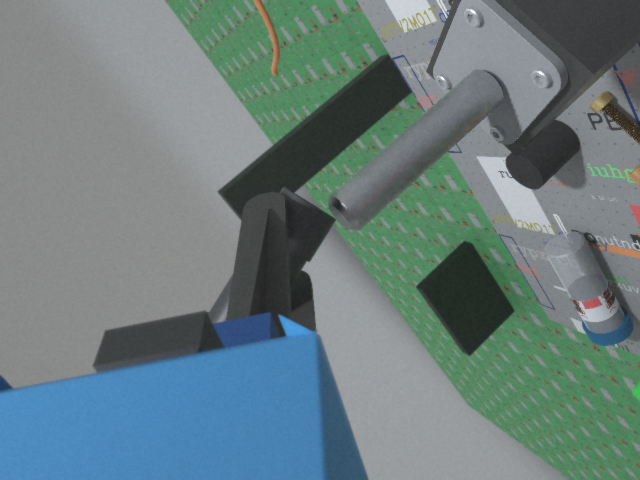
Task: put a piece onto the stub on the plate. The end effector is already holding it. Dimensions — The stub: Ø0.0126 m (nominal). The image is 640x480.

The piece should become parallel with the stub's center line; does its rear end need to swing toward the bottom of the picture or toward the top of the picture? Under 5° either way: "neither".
up

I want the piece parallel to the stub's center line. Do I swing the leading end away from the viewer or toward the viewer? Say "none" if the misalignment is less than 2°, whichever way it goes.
away
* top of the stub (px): (339, 217)
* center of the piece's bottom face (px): (310, 203)
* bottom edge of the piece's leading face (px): (336, 219)
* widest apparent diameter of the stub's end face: 33 px
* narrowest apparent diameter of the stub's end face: 8 px
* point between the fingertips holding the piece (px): (280, 237)
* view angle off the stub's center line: 77°
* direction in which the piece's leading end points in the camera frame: [0.53, -0.85, -0.04]
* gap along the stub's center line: 3.7 mm
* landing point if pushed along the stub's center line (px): (320, 194)
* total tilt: 20°
